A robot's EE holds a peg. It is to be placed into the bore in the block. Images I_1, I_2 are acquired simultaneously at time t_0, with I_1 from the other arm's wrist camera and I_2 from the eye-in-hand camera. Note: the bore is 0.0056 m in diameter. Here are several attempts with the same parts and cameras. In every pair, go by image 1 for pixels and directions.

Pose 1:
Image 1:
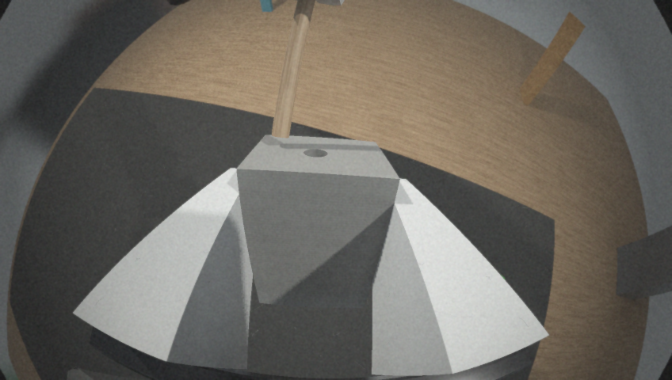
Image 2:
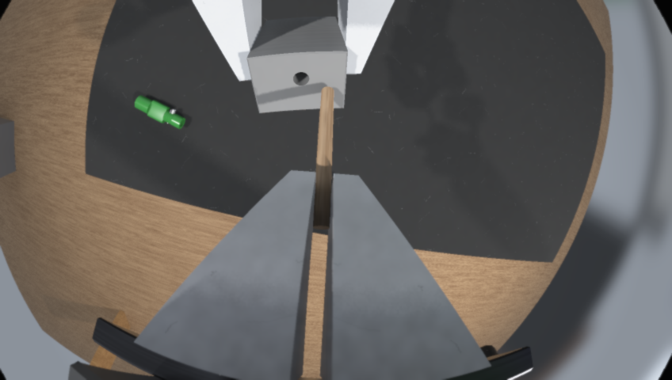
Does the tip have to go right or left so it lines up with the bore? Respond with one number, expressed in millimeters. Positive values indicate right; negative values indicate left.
8.6
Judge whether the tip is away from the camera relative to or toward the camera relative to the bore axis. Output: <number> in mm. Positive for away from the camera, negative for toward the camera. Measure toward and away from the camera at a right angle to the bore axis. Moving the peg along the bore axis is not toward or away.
5.0

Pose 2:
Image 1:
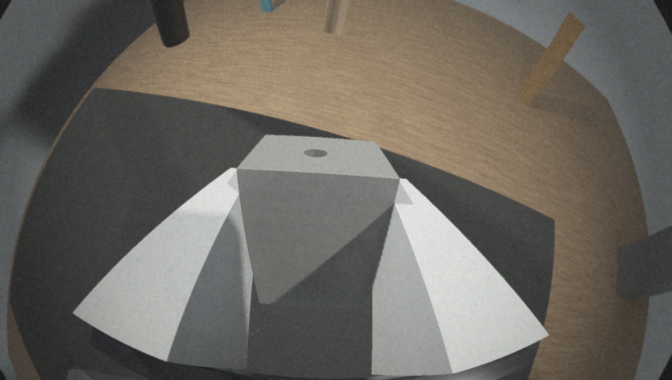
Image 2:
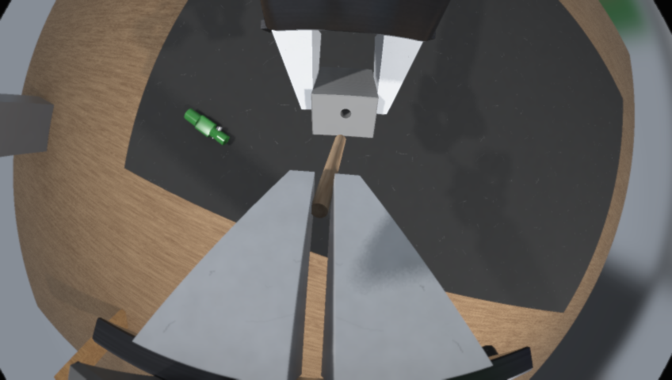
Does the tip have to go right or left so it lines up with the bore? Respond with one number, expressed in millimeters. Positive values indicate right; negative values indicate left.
-1.7
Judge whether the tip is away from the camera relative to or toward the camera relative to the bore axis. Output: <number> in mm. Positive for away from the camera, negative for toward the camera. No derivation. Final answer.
-2.4

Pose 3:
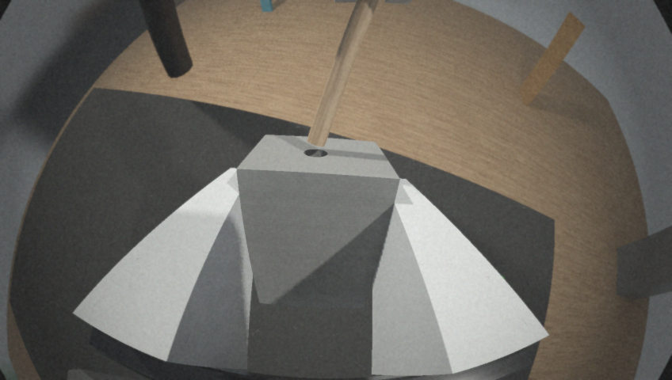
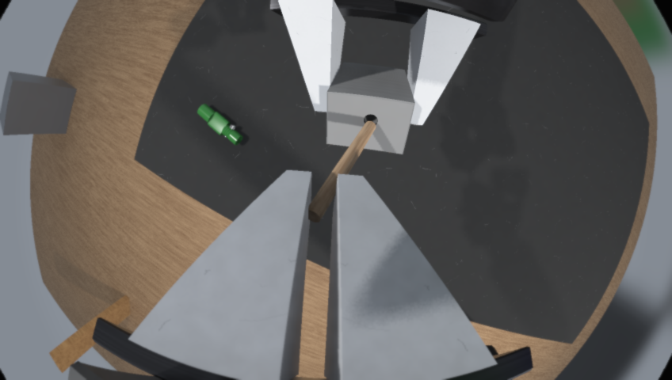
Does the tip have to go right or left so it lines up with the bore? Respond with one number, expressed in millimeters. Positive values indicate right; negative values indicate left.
0.1
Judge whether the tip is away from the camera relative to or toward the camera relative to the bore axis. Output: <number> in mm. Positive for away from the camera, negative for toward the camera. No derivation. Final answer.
1.3

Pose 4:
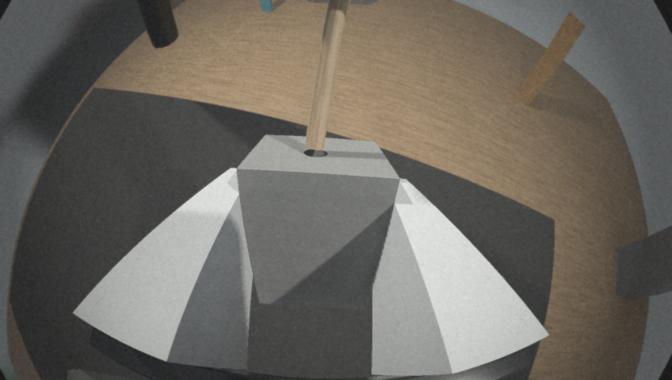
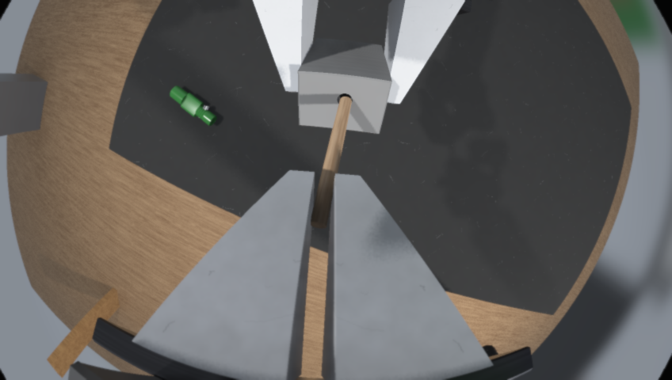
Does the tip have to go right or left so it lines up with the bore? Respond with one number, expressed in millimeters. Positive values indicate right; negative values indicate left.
0.4
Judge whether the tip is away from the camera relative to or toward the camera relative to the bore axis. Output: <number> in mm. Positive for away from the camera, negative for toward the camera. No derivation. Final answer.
-0.2
